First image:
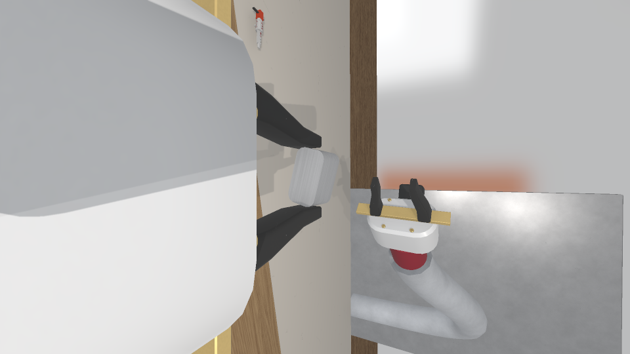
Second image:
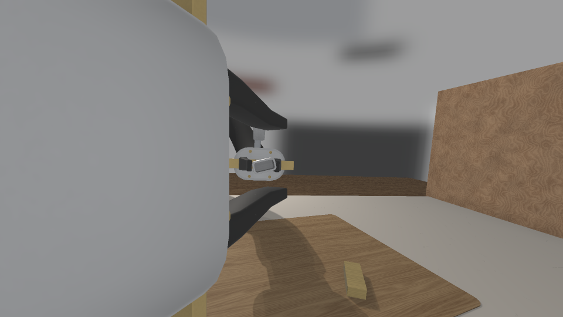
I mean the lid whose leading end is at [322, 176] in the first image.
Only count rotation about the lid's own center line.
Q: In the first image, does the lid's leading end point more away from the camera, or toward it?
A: away
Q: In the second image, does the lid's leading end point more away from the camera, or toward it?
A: toward
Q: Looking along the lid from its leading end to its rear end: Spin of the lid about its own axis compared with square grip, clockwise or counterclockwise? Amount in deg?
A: counterclockwise, 15°
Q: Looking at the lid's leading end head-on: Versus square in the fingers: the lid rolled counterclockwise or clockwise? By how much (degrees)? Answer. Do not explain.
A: counterclockwise, 15°
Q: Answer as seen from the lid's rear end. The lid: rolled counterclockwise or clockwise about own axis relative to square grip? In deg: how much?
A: clockwise, 15°
